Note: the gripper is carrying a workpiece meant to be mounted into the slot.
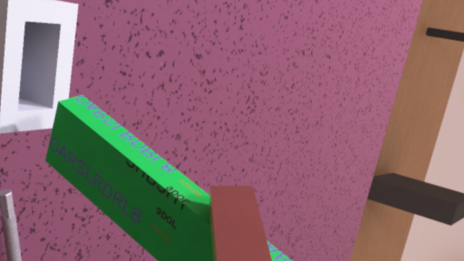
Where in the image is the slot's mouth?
(39, 67)

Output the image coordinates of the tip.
(62, 127)

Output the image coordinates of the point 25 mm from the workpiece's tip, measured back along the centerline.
(130, 184)

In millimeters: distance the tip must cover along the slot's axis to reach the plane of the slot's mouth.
9 mm

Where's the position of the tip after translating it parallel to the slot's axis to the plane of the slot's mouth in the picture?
(38, 119)

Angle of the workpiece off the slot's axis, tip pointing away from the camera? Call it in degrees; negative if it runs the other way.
-6

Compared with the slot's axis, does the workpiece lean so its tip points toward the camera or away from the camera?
Toward

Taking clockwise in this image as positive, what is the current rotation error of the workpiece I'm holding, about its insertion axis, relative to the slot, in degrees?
-10°

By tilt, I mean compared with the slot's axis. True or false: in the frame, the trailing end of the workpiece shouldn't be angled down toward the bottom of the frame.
True

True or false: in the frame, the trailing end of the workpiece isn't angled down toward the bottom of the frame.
False

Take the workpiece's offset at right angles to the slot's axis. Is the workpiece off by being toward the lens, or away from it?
Away from the lens, 5 mm.

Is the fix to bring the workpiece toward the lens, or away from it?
Toward the lens, 5 mm.
